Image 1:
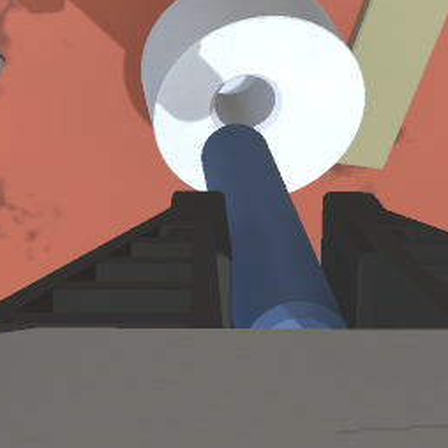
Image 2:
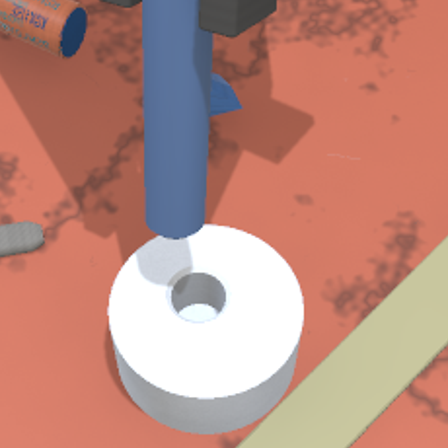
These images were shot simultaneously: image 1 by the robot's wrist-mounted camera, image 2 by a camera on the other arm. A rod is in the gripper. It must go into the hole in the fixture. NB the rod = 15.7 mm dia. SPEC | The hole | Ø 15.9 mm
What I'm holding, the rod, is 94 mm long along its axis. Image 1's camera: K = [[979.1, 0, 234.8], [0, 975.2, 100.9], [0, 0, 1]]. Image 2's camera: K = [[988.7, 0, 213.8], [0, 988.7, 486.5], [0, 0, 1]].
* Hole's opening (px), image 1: [246, 105]
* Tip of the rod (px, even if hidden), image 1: [234, 154]
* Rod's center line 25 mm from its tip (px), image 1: [246, 191]
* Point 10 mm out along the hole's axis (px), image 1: [255, 126]
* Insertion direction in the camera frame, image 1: [-0.20, -0.51, 0.84]
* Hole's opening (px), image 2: [198, 294]
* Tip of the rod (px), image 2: [174, 223]
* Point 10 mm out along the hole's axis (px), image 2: [198, 275]
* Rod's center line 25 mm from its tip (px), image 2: [176, 140]
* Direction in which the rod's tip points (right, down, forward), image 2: [-0.04, 0.60, 0.80]
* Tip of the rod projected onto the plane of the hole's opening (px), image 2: [177, 274]
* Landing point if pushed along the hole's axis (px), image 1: [214, 99]
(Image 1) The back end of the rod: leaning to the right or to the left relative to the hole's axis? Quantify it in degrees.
0°
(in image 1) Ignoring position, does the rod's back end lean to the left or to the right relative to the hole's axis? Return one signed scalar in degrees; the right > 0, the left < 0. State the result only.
0
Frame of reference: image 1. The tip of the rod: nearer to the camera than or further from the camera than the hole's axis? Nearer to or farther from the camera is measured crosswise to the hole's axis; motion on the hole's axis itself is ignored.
Nearer
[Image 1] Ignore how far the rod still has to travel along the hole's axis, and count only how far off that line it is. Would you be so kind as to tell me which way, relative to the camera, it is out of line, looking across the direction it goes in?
Toward the camera
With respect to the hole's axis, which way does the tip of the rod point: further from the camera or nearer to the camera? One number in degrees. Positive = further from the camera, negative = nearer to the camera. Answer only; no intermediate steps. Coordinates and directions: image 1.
18
